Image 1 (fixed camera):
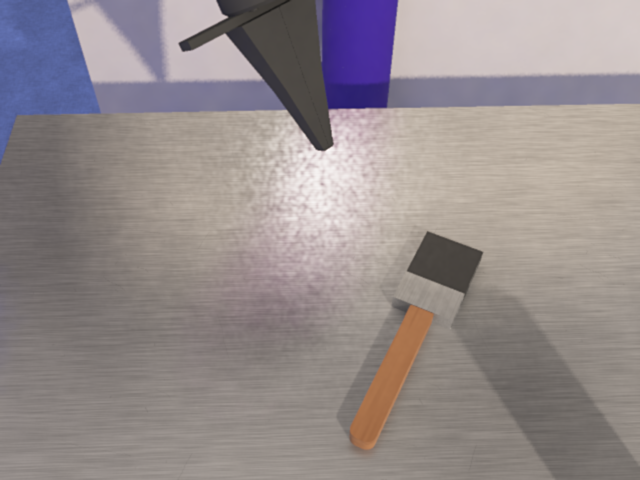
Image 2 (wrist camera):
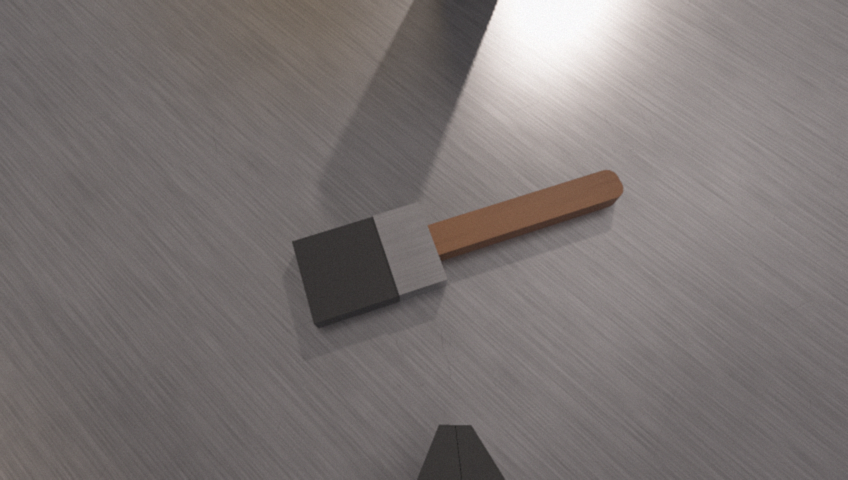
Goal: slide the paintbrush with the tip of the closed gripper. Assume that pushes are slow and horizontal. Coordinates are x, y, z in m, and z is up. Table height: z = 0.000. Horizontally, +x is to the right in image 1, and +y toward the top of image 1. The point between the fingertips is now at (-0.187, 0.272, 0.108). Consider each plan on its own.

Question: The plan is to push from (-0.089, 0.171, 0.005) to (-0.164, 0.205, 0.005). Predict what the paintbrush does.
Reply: It slides, and turns clockwise by about 40° (seen from above).

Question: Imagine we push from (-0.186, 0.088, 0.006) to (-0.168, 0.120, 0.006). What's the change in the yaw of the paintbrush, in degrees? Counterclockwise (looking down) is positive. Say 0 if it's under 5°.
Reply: 0

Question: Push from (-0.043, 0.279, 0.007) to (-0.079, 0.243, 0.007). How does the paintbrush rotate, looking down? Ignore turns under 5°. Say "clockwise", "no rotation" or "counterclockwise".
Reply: no rotation

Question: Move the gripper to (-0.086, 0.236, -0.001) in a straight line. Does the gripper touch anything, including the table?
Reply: Yes

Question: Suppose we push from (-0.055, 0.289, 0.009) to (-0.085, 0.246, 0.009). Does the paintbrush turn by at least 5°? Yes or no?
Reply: No

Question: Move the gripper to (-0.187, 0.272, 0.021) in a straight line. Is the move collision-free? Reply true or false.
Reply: true

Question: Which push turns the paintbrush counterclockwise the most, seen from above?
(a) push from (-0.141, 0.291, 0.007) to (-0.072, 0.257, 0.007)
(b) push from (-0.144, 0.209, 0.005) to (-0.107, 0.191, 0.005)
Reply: (b)
